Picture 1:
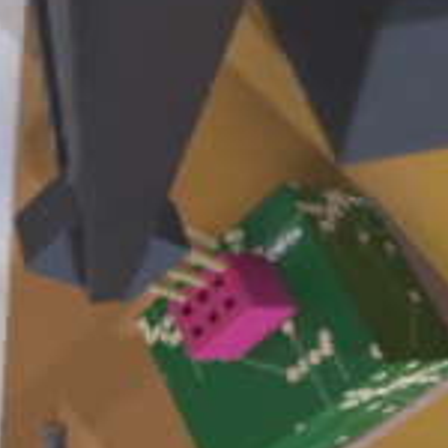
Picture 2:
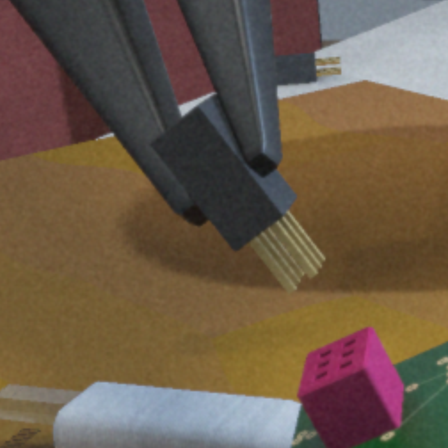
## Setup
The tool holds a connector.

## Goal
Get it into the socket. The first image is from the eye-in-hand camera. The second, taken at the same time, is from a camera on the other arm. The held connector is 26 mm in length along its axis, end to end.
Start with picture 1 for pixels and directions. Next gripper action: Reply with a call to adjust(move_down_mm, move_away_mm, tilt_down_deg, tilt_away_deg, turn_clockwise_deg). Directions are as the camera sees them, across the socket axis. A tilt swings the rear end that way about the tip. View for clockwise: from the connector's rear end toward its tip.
adjust(4.7, 6.4, 12, -2, 0)
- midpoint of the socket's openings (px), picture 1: (206, 306)
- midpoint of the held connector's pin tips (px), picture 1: (198, 271)
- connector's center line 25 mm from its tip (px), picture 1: (53, 215)
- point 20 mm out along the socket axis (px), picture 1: (103, 303)
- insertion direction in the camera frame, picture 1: [0.72, 0.04, 0.70]
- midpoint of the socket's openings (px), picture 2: (334, 358)
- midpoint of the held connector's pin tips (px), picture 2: (307, 276)
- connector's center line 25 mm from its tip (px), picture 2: (187, 121)
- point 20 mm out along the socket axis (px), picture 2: (261, 223)
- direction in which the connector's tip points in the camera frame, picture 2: [0.61, 0.77, 0.19]
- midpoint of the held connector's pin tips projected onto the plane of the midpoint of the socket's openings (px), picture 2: (339, 335)
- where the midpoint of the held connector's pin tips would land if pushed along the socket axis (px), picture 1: (243, 273)
